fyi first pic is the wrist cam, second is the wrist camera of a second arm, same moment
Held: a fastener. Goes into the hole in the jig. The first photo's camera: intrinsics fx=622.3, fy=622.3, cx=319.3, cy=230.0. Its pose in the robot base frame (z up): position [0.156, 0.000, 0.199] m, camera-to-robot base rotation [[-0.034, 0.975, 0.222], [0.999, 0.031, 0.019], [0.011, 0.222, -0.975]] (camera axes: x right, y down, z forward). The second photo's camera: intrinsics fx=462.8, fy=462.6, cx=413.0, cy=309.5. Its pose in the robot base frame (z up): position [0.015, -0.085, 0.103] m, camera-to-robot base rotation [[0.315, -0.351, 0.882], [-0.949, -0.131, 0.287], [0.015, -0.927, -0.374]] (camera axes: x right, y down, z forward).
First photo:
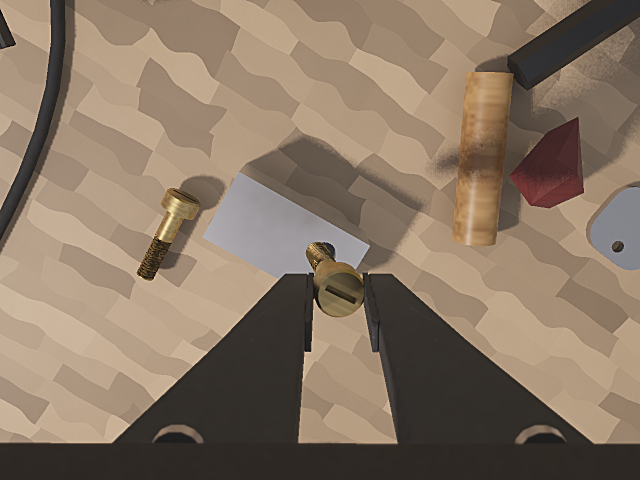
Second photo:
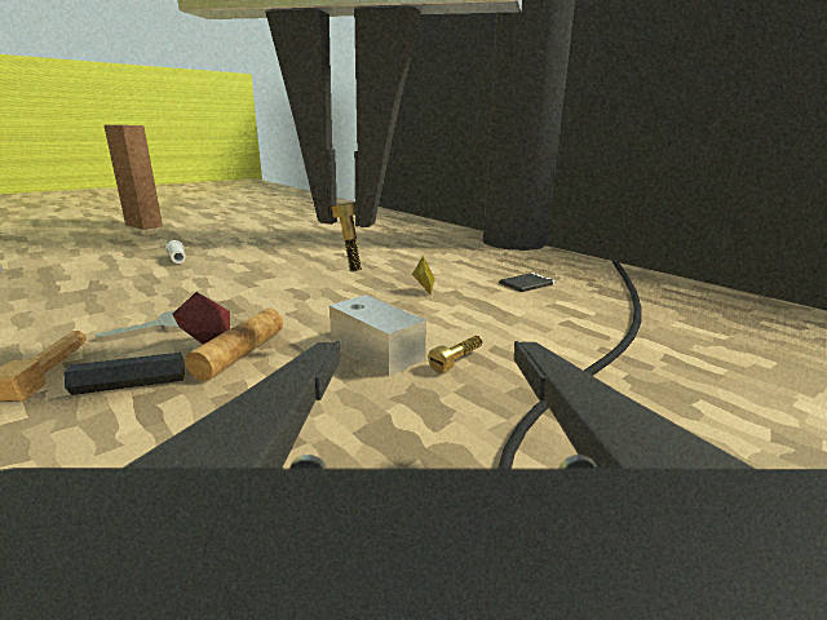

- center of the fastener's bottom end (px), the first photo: [316, 252]
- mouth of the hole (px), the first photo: [324, 253]
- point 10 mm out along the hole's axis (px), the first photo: [324, 262]
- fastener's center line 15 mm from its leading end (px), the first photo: [327, 271]
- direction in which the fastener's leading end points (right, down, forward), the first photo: [-0.19, -0.28, 0.94]
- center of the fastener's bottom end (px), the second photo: [355, 270]
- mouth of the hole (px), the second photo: [357, 306]
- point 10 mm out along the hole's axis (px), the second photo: [356, 287]
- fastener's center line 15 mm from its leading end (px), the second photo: [349, 237]
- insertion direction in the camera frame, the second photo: [-0.02, 0.93, 0.37]
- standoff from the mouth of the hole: 20 mm
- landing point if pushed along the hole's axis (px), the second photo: [357, 311]
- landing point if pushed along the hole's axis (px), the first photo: [316, 234]
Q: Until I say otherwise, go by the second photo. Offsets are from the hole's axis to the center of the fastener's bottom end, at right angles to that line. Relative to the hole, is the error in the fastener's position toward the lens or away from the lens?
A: Toward the lens
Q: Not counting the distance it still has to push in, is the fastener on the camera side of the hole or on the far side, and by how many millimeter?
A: On the camera side, 6 mm.
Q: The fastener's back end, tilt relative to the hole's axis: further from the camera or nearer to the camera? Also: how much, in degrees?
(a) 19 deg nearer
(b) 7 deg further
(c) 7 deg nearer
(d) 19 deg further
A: b
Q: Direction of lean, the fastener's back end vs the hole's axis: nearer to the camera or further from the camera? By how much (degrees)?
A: 7 deg further
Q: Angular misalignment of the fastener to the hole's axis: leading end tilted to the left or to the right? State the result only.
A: right
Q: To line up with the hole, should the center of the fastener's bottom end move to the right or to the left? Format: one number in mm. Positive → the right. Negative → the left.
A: 0
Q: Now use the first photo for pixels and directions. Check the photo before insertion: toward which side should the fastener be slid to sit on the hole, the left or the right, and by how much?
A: The right, 2 mm
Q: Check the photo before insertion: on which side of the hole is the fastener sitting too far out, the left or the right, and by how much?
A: The left, 2 mm
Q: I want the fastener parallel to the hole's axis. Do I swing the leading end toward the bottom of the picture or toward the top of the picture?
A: down
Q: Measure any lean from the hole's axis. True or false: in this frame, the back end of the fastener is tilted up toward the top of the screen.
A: False
